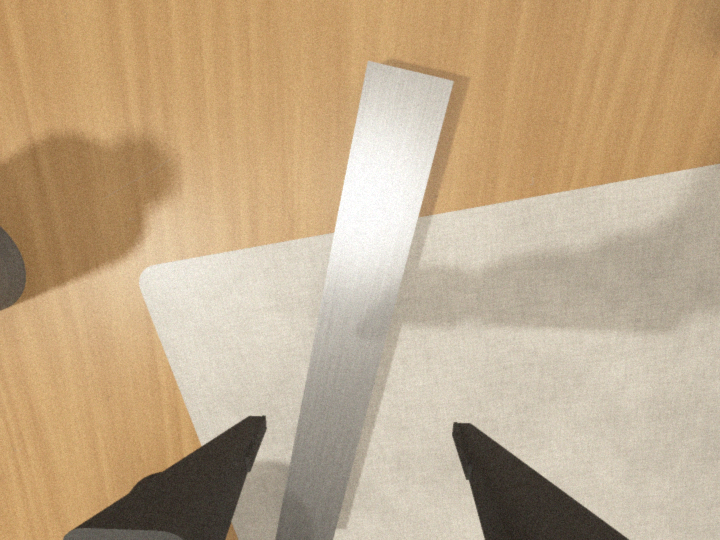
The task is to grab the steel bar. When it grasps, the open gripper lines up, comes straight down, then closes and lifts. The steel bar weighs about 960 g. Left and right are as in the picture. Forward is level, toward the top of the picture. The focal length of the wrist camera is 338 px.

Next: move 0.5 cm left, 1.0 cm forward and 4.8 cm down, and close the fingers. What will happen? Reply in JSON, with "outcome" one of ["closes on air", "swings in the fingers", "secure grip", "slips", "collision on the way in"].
{"outcome": "closes on air"}

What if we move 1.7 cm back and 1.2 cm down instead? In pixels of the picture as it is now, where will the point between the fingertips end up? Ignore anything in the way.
(359, 436)

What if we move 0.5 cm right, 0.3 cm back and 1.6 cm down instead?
(372, 402)

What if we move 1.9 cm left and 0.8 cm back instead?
(309, 440)

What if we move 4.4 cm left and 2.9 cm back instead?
(247, 483)

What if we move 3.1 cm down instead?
(360, 375)

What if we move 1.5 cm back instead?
(359, 457)

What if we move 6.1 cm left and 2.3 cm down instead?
(220, 384)

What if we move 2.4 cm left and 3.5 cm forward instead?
(290, 341)
